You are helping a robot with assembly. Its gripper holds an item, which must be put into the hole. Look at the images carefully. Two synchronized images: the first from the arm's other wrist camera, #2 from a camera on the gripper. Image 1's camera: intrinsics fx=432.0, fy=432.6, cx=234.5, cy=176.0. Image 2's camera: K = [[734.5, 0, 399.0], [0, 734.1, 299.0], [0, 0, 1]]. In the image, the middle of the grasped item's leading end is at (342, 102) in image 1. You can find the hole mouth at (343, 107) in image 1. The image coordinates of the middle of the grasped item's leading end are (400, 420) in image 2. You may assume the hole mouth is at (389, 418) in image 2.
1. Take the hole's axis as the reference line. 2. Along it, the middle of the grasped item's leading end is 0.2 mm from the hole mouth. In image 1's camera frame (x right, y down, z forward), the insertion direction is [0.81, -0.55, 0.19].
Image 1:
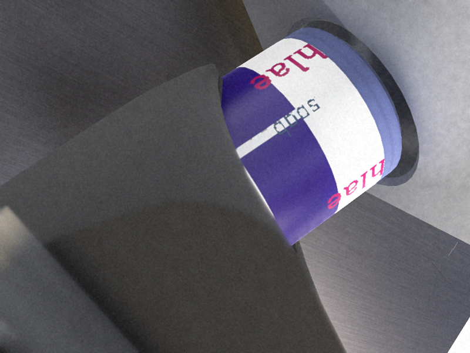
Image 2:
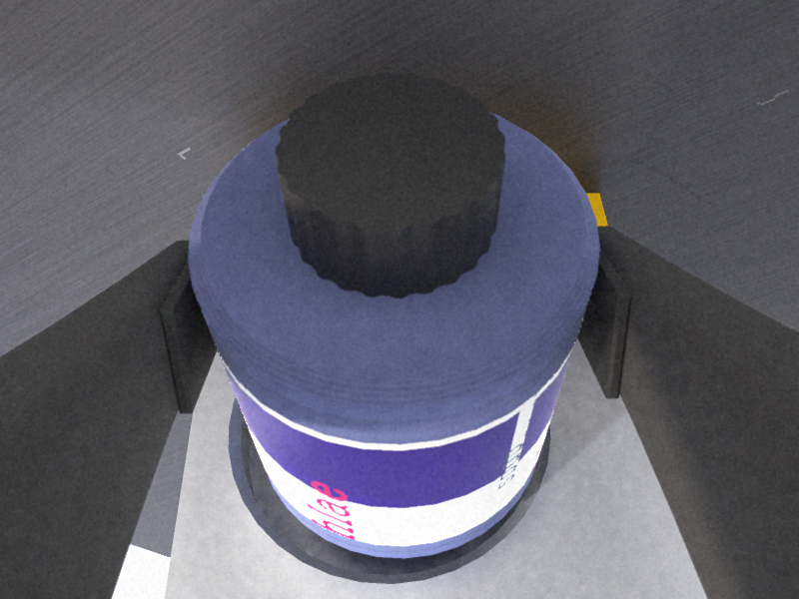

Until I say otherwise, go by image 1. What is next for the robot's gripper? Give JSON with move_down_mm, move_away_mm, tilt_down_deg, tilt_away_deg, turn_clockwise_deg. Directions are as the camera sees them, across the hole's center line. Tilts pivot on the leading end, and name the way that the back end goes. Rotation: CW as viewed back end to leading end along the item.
{"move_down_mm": 1.5, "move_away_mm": 1.6, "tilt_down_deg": 0, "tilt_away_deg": 0, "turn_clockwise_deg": 0}
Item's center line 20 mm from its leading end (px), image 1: (292, 136)
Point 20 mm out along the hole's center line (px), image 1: (294, 140)
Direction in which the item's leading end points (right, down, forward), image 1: [0.81, -0.55, 0.19]
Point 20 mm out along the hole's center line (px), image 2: (385, 363)
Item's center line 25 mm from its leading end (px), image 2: (397, 349)
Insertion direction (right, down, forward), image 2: [0.02, 0.59, 0.80]
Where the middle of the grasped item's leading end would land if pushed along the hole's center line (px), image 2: (400, 421)
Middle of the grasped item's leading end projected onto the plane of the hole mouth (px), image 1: (342, 102)
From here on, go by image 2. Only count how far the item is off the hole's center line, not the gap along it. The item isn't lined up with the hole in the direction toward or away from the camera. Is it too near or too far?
Too near
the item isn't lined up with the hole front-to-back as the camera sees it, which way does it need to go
back, away from the camera
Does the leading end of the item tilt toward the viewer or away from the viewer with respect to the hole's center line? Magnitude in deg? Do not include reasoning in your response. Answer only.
0°
